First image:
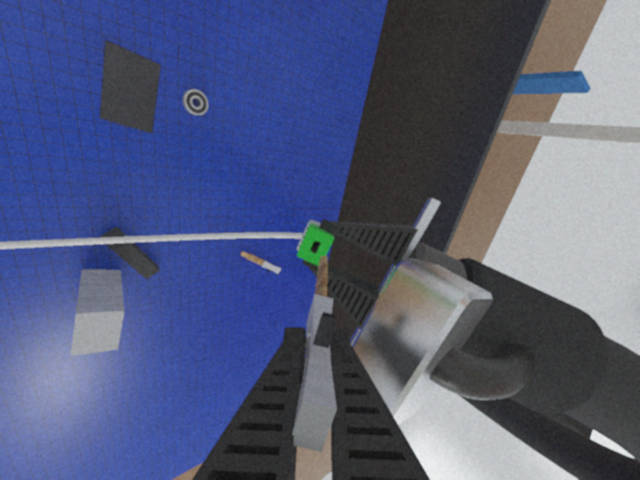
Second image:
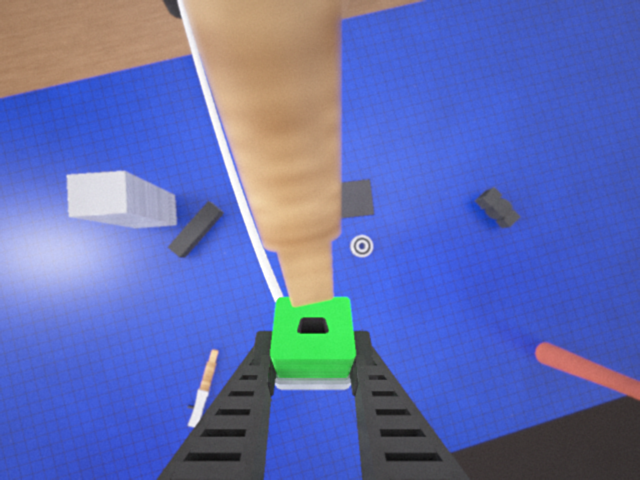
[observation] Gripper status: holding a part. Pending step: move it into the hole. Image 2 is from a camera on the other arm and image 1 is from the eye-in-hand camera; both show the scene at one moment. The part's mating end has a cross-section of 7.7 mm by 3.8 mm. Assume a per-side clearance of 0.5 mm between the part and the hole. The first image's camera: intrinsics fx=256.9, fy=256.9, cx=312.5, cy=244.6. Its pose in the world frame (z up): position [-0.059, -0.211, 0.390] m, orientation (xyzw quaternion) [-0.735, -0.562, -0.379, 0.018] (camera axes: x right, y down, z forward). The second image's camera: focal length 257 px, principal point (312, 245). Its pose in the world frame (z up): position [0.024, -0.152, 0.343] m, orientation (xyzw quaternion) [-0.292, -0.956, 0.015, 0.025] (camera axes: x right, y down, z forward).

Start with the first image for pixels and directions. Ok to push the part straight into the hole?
Not yet. Tilt the part's tail end 4° up in the image, pivoting on its tip. Roll it 11° clockwise, as seen from its tail end. Move the part 5 mm left and 2 mm up in the image. Then push it straight in.
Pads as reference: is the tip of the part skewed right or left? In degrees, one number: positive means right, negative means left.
2
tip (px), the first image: (322, 261)
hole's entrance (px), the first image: (315, 247)
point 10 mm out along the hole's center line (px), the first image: (314, 250)
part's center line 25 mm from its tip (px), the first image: (321, 280)
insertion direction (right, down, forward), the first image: [0.03, -0.23, 0.97]
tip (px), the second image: (311, 294)
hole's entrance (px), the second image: (312, 325)
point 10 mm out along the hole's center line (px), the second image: (312, 307)
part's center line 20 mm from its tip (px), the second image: (298, 214)
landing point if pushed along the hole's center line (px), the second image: (311, 344)
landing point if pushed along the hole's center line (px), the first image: (322, 250)
